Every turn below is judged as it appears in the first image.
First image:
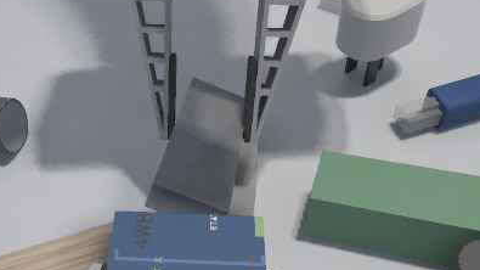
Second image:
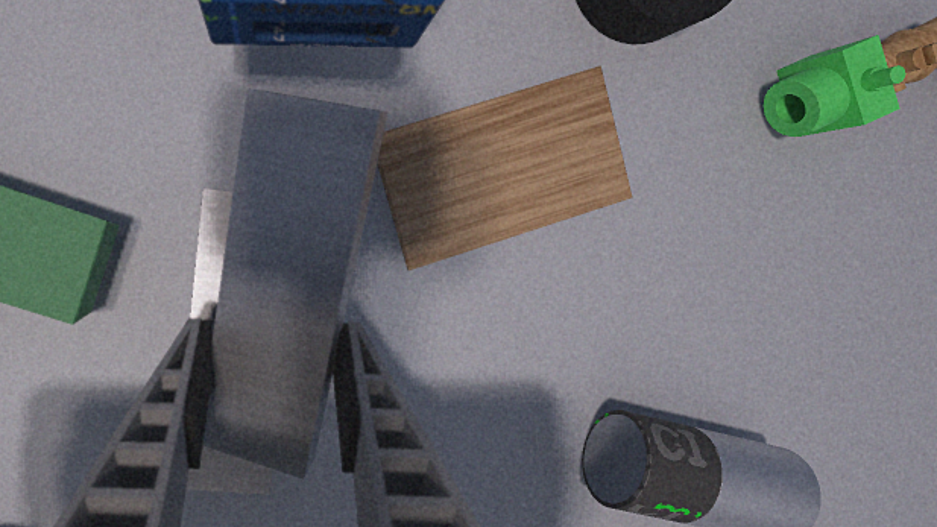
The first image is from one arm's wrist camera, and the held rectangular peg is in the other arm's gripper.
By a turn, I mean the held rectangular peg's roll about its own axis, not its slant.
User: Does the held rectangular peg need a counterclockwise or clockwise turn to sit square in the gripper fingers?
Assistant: Counterclockwise
